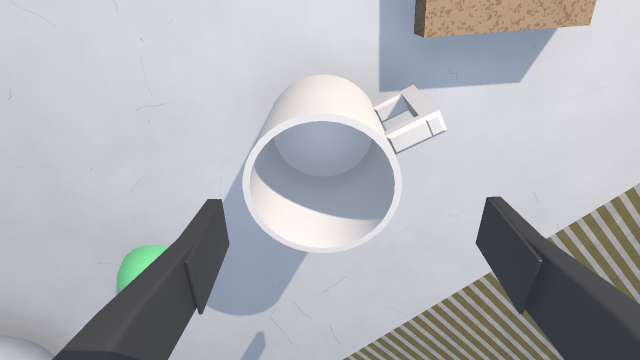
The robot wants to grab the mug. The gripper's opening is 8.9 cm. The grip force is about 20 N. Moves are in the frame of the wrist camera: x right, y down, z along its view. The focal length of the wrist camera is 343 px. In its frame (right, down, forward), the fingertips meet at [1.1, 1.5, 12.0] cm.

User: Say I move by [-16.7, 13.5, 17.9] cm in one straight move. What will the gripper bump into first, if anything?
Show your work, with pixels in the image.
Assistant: Path of the gripper's tip: [352, 221] to [141, 351]
Height above the table: 13.7 cm to 4.4 cm
Nothing is in the way.
Answer: Nothing

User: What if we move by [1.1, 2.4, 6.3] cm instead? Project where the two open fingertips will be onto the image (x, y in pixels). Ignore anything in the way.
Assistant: [279, 252] and [445, 251]

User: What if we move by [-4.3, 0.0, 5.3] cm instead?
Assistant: [169, 209] and [345, 208]

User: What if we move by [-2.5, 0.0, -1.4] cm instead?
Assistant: [134, 227] and [419, 226]

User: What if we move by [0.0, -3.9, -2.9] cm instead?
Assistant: [196, 90] and [532, 85]

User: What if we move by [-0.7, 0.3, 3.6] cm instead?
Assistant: [231, 219] and [427, 218]

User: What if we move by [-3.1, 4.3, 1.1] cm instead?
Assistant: [153, 330] and [384, 330]

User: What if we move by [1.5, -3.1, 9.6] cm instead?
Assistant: [290, 155] and [432, 153]
